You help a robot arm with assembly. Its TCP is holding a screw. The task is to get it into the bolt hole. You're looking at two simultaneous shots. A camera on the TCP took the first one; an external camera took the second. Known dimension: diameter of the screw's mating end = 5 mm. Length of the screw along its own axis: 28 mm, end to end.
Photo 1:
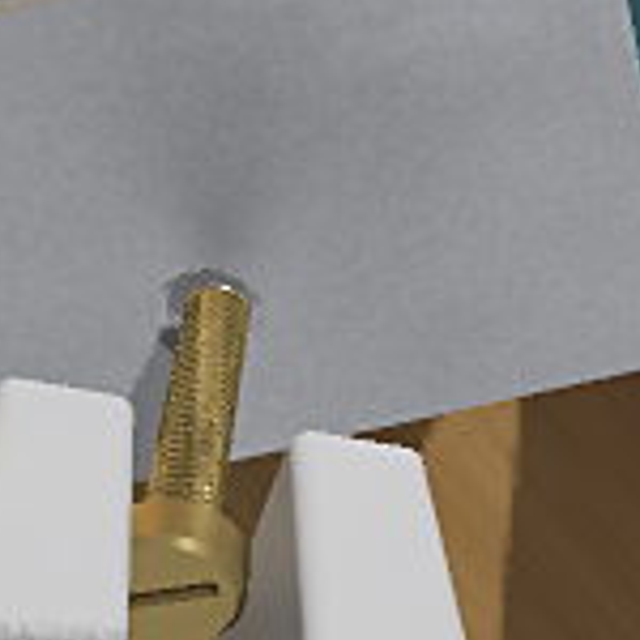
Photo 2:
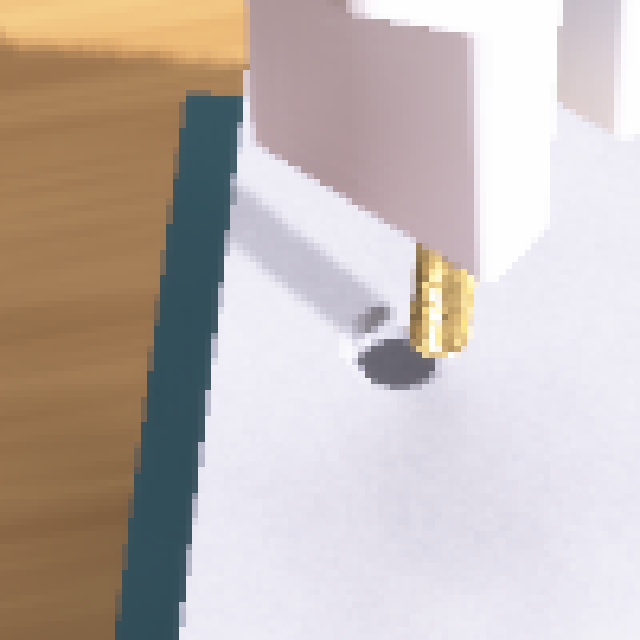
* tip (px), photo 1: (217, 310)
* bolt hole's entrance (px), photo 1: (208, 317)
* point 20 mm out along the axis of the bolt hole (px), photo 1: (196, 501)
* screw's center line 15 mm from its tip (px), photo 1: (193, 448)
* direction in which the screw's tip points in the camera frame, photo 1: [0.13, -0.67, 0.73]
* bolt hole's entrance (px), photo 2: (396, 346)
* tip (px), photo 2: (438, 337)
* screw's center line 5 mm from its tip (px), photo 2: (443, 292)
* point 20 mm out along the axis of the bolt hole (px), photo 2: (408, 178)
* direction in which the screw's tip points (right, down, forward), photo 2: [-0.07, 0.77, 0.64]
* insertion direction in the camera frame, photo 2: [-0.03, 0.72, 0.69]
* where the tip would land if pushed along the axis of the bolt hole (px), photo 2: (435, 369)
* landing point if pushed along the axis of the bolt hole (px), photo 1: (219, 277)

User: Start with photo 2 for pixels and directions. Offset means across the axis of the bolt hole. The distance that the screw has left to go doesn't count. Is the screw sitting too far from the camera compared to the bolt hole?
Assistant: No

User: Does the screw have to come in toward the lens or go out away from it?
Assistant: out

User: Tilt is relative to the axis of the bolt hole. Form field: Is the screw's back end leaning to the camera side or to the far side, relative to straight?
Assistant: The back end leans 4° to the far side.

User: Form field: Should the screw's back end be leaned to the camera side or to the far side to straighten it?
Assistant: The back end should be leaned 4° to the camera side.

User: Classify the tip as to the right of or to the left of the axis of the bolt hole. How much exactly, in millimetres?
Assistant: 3.2 mm right

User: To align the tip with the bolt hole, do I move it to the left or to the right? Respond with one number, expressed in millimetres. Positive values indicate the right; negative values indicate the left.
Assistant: -3.2

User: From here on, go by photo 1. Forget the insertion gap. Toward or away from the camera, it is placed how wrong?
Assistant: Too much toward the camera

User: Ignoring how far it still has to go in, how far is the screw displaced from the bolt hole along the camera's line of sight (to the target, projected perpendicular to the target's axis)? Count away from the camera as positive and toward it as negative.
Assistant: -3.7 mm
